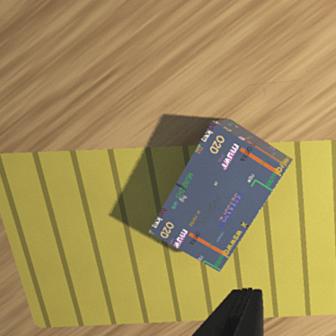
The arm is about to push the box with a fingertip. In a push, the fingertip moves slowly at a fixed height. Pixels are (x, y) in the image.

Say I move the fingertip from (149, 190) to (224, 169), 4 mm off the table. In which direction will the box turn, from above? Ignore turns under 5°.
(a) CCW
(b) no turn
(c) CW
c
